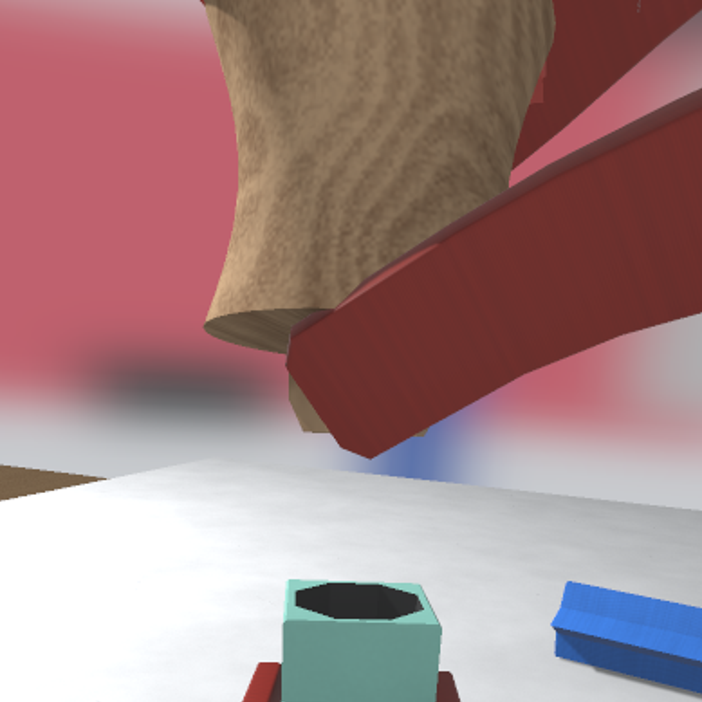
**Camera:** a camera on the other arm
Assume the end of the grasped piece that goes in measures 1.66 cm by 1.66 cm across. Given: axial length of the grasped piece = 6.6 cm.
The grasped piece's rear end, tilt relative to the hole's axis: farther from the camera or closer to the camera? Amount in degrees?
6° farther

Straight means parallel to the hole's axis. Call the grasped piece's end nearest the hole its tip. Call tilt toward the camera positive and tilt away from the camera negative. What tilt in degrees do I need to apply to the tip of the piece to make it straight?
-6°

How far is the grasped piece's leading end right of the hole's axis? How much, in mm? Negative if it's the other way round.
-0.4

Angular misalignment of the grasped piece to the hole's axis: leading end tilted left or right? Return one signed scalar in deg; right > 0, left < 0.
0

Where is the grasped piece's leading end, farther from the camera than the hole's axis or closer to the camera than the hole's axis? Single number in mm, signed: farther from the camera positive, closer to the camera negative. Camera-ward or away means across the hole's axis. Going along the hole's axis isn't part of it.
-9.3

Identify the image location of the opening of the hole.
(358, 600)

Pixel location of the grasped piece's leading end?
(364, 434)

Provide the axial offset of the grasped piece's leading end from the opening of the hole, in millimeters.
22.9

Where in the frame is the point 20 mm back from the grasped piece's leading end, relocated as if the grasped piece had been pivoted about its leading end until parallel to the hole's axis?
(374, 244)

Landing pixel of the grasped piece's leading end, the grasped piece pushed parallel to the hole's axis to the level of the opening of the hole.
(354, 620)

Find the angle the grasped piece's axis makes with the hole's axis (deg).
6
